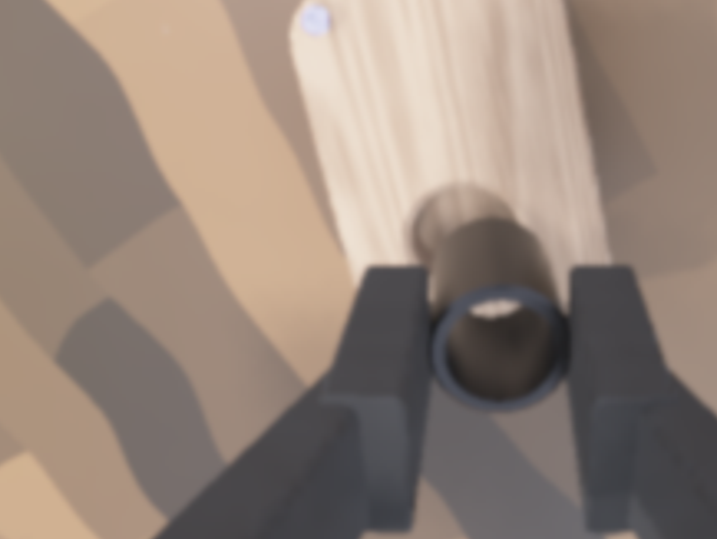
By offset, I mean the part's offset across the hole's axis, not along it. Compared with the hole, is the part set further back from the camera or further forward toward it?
Further forward
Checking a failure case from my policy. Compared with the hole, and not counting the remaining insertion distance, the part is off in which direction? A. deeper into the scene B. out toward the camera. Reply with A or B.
B
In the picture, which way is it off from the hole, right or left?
right
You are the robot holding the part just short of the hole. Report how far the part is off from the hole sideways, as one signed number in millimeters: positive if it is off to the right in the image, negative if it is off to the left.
+5 mm
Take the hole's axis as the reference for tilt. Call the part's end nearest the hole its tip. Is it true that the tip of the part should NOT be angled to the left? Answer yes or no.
yes
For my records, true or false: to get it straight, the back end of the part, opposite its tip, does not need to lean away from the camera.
False
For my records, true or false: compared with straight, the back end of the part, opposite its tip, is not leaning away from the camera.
True
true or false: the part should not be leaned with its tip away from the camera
true
